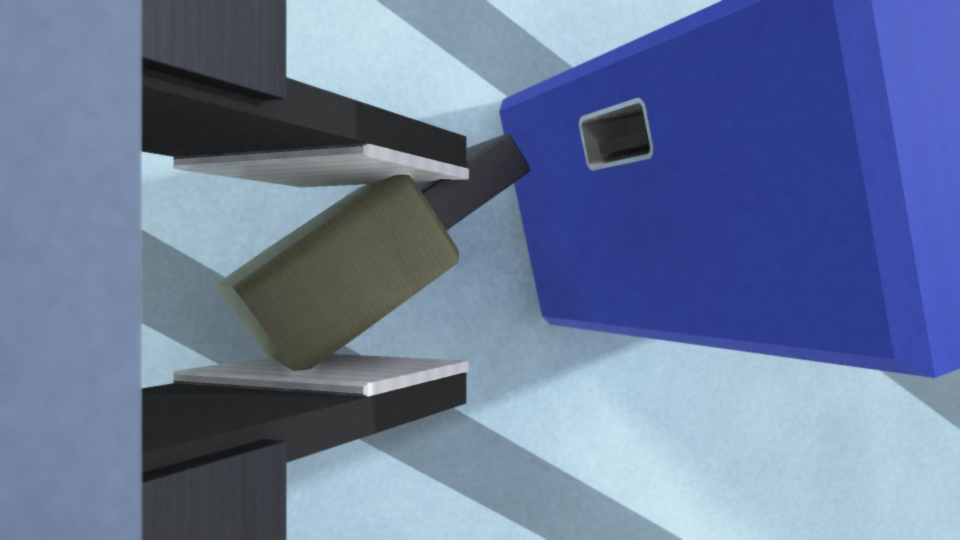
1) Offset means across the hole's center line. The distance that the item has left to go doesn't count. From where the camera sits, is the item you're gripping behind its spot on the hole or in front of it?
Behind

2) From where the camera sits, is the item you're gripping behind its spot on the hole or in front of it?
Behind

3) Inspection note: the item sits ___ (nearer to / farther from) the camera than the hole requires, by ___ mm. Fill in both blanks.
Farther from, 3.5 mm

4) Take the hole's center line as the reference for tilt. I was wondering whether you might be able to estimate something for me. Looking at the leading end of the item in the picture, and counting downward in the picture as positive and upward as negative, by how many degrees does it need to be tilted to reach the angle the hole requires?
+21°
